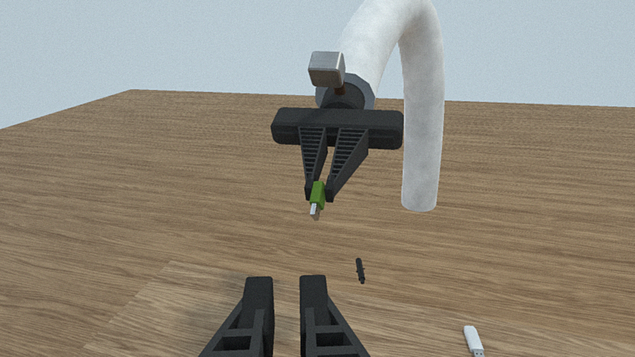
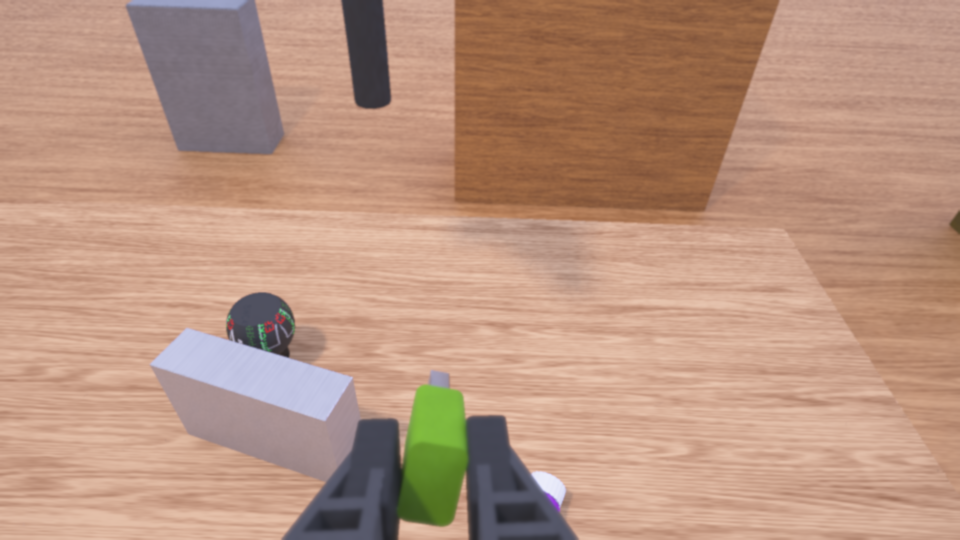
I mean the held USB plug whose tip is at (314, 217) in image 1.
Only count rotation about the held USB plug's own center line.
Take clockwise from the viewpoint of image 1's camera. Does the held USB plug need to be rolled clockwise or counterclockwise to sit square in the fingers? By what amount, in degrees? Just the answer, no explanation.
Clockwise, 13°
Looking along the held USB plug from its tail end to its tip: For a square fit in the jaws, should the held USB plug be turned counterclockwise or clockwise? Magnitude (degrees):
Counterclockwise, 13°
